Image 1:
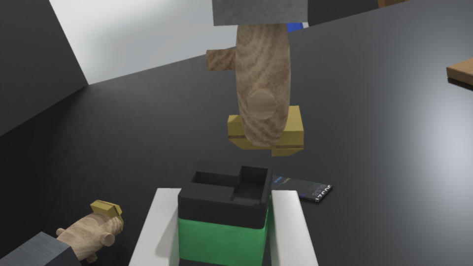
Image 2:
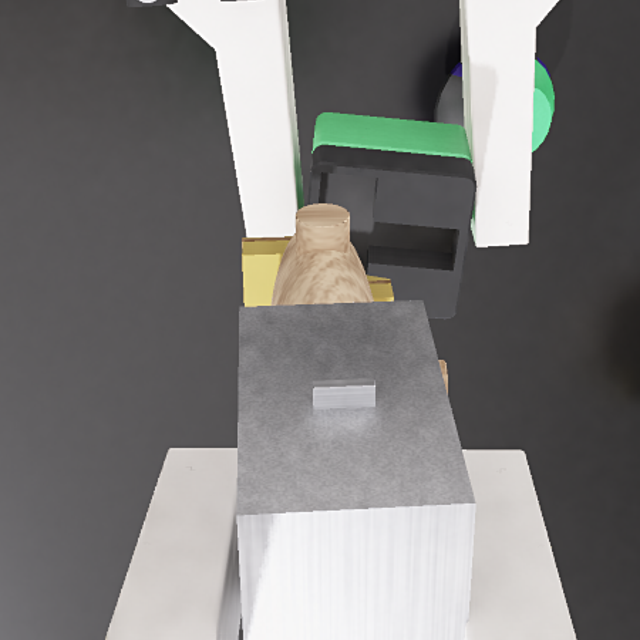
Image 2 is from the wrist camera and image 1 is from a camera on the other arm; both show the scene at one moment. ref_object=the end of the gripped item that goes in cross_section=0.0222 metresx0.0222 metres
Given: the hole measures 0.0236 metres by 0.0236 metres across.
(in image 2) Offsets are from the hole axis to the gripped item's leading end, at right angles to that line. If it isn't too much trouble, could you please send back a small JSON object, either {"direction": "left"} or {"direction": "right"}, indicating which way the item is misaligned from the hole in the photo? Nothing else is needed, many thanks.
{"direction": "left"}
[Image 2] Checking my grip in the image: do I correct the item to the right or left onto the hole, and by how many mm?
Right, 11.0 mm
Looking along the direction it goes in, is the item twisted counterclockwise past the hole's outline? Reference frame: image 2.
Yes.
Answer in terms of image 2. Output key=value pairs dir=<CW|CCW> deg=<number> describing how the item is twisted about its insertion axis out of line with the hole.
dir=CCW deg=5
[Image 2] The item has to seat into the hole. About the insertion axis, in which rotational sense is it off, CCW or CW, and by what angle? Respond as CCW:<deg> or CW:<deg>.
CCW:5
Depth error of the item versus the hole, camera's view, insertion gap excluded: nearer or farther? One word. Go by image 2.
farther
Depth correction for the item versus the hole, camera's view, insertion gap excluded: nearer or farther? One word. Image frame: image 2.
nearer
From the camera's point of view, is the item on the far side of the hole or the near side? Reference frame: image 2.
The far side
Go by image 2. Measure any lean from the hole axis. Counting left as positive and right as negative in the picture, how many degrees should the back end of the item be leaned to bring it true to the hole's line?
5°
